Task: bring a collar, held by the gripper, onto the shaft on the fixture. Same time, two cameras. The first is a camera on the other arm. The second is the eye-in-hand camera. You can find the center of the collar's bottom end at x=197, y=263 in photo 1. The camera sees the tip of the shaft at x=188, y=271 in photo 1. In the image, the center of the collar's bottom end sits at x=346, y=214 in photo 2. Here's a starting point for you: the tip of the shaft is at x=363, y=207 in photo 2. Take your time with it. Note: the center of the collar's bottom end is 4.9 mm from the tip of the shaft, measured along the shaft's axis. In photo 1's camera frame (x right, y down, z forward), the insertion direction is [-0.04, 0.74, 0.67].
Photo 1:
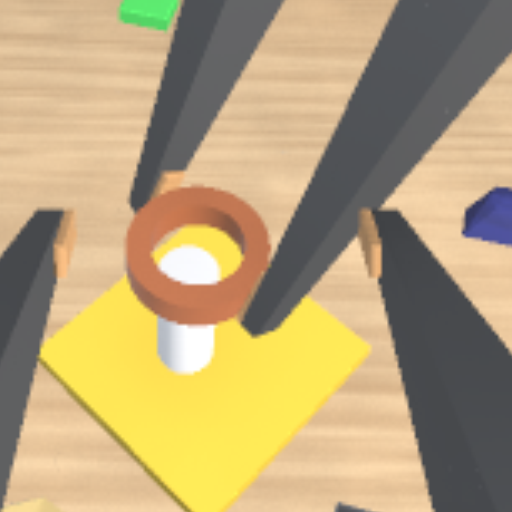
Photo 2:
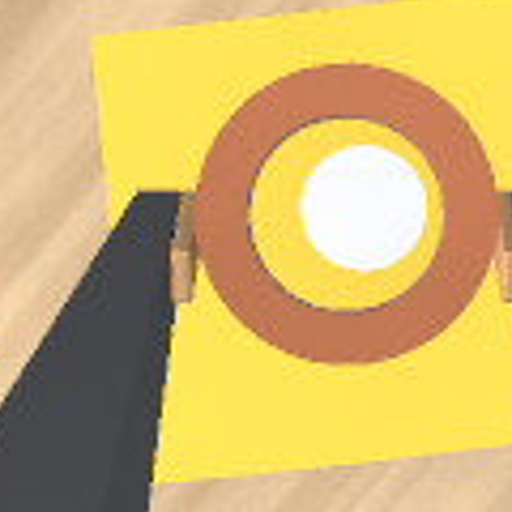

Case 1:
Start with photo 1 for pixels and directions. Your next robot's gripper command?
It's lined up and straight, so slide it straight on.
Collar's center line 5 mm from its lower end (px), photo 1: x=197, y=250
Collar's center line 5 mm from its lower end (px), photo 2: x=346, y=214
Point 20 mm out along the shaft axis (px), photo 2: x=365, y=206
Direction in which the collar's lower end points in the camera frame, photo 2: [0.00, 0.20, 0.98]
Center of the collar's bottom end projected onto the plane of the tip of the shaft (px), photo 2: x=346, y=214
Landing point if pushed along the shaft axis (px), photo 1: x=196, y=275
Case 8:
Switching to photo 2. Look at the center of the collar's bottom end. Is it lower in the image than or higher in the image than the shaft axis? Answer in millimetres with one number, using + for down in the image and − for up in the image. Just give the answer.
0.8
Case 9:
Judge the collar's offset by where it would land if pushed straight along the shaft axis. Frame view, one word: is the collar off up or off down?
down
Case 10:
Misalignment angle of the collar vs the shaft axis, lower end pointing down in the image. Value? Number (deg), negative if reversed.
0
